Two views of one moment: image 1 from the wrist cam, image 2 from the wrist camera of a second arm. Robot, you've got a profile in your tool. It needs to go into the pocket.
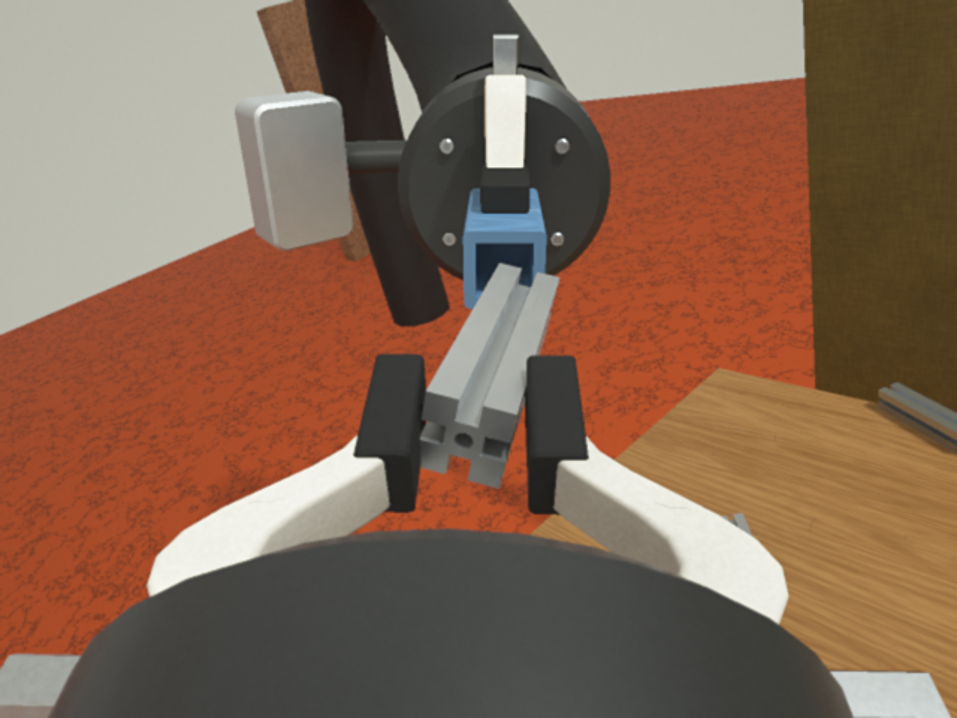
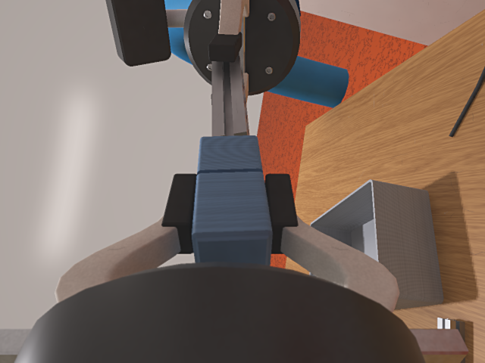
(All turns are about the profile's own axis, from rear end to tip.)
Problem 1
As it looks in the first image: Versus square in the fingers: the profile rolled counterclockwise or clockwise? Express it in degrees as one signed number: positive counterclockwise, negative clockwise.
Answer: -10
